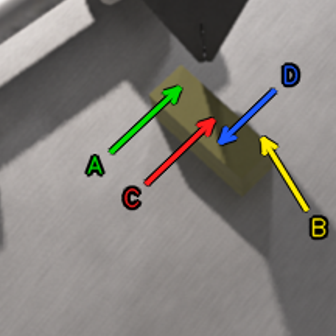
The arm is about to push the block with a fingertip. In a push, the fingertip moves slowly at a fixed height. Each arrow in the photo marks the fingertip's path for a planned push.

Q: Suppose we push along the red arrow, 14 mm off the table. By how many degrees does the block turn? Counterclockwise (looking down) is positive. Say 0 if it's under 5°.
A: -35
